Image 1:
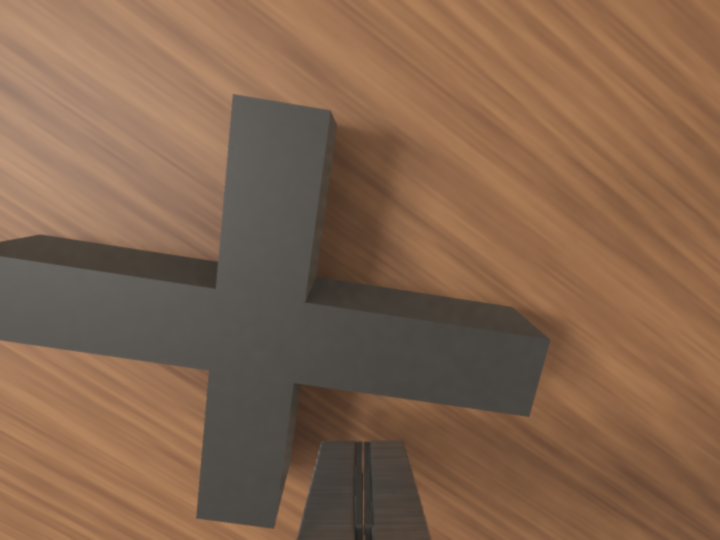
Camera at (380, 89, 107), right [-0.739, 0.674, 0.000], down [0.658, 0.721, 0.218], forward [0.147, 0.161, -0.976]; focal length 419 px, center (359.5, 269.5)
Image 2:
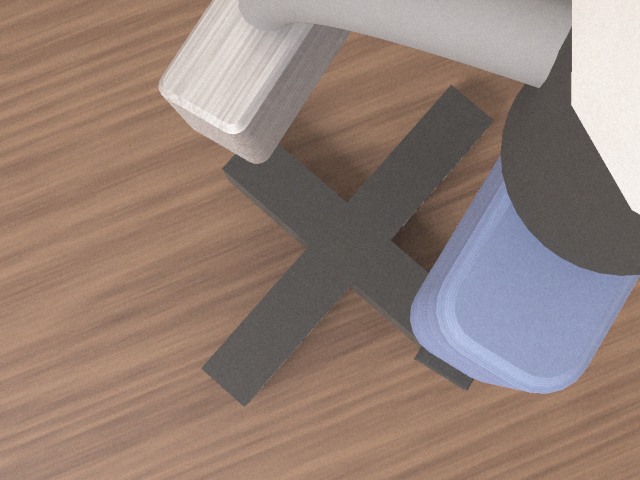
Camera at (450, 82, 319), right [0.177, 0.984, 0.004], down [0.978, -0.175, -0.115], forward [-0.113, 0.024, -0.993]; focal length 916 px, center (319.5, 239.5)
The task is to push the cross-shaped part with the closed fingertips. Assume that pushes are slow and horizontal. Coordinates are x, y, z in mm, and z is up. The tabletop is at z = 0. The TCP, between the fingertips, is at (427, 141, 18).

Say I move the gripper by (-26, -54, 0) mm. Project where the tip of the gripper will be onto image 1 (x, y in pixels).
(282, 236)

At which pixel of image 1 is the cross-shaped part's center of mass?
(267, 319)

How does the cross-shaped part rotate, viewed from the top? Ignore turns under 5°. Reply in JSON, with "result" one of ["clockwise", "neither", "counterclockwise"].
{"result": "counterclockwise"}

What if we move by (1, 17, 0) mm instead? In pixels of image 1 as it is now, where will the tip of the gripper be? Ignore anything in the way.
(403, 517)

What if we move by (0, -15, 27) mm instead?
(307, 520)
